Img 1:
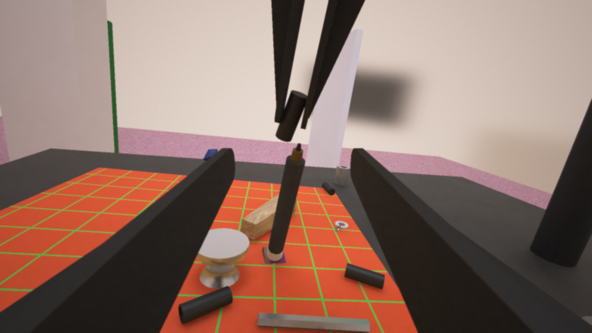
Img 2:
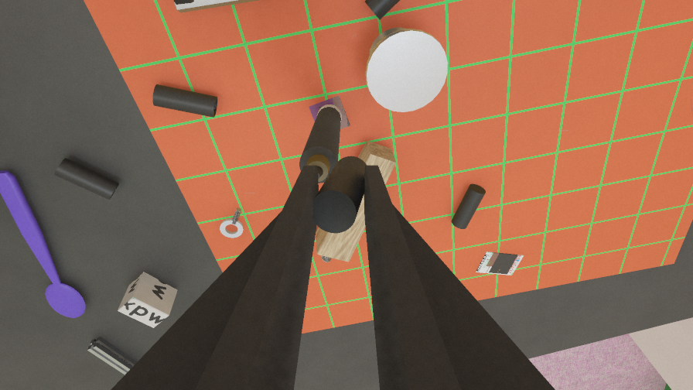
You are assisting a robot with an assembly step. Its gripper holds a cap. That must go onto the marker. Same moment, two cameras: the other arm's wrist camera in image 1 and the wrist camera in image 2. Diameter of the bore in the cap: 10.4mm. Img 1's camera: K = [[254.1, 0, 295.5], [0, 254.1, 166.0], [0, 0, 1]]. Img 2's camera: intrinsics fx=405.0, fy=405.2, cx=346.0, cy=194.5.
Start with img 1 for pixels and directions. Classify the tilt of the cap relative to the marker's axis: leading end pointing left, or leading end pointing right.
left
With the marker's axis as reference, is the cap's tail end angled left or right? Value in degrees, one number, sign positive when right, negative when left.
+9
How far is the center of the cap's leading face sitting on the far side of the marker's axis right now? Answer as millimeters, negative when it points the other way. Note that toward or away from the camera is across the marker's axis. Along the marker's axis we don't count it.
-1
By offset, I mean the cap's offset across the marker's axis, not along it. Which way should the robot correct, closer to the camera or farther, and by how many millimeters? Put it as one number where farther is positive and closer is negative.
+1 mm
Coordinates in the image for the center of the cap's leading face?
(283, 137)
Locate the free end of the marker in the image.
(299, 143)
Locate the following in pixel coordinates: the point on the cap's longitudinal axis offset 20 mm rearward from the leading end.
(292, 113)
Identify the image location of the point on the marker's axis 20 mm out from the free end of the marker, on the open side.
(305, 118)
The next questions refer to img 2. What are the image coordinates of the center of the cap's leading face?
(351, 173)
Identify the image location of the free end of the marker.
(316, 176)
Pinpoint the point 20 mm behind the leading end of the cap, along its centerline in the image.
(341, 193)
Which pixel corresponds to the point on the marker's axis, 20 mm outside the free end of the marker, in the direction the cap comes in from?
(311, 196)
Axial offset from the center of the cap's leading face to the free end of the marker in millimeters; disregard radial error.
3 mm
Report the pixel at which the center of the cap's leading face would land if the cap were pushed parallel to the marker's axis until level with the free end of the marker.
(351, 171)
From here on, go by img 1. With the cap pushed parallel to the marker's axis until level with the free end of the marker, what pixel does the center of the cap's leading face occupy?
(282, 140)
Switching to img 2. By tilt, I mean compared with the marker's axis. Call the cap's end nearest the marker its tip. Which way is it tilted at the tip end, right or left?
right
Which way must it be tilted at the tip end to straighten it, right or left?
left
